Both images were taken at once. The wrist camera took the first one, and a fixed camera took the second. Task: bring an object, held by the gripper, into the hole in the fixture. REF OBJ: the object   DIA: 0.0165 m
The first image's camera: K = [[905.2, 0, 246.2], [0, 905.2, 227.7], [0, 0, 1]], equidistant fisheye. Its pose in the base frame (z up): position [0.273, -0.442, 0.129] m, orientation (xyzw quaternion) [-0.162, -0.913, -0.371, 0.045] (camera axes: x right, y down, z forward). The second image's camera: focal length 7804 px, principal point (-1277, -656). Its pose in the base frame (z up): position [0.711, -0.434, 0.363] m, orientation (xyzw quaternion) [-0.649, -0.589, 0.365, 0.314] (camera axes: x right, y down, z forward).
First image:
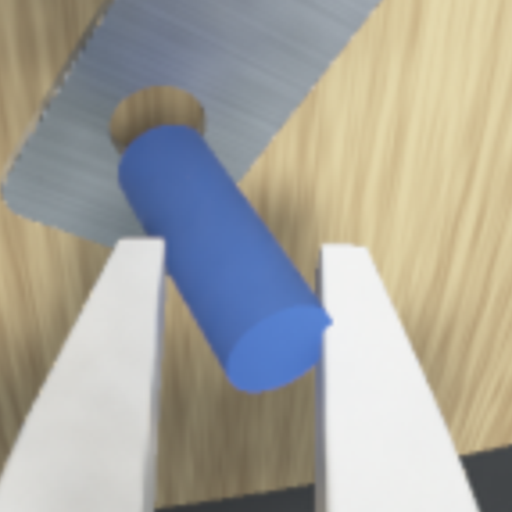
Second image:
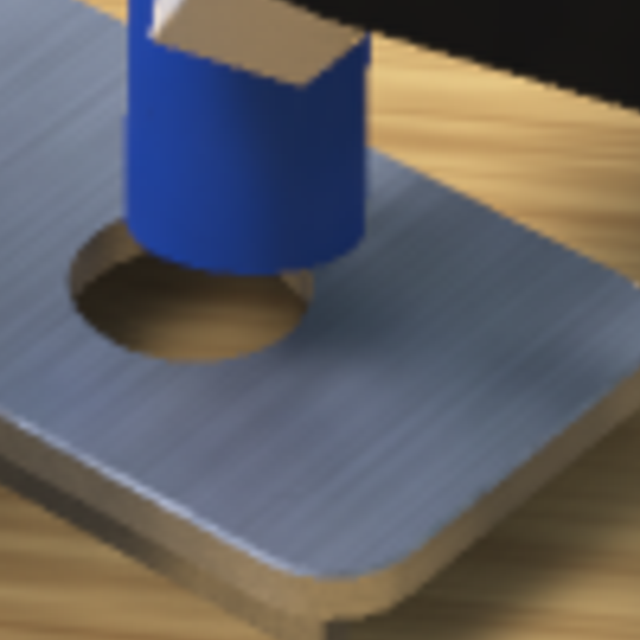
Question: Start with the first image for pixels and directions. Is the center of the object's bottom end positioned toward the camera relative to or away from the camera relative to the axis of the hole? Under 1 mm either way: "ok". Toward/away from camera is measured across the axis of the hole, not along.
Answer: away
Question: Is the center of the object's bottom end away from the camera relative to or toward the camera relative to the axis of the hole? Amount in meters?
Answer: 0.0038 m away
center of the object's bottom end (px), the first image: (163, 165)
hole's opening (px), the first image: (157, 127)
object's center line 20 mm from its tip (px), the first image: (209, 238)
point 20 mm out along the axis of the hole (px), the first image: (174, 201)
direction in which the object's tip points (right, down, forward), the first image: [-0.42, -0.61, 0.67]
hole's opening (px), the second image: (190, 282)
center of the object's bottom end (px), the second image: (245, 221)
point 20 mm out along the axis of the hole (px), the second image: (189, 58)
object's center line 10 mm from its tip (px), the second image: (247, 91)
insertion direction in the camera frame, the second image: [0.10, 0.84, 0.54]
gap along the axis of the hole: 0.0060 m
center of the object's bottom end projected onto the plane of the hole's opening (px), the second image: (244, 287)
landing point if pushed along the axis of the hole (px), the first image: (158, 144)
